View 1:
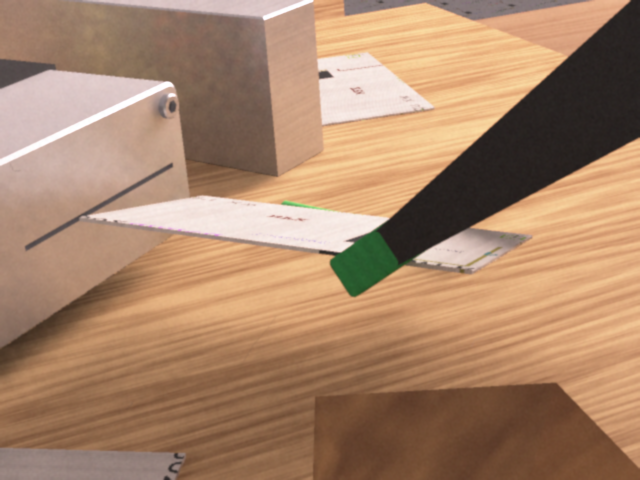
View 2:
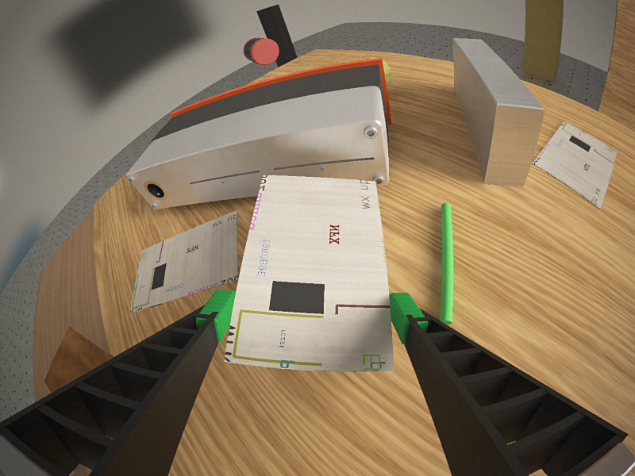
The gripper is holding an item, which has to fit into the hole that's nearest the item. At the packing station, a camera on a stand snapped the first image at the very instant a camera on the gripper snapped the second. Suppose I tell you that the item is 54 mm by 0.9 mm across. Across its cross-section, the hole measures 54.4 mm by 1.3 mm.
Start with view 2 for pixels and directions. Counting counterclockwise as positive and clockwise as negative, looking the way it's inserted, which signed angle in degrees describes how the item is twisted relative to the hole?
-17.4°
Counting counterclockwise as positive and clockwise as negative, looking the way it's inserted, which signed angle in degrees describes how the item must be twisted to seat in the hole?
17.4°
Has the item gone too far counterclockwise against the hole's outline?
No
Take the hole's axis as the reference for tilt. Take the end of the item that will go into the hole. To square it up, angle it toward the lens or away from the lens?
Toward the lens
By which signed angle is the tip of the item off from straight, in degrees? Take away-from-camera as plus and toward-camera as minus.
+2.0°
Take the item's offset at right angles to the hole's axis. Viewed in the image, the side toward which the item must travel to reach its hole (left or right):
Left
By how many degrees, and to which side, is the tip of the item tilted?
6.5° to the left
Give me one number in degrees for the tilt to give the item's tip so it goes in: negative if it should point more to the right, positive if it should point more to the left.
-6.5°
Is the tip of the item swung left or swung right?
It's swung left.
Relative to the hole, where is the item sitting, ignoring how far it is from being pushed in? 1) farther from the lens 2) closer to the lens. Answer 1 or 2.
2
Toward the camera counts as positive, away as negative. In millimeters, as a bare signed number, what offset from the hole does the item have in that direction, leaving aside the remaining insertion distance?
0.7
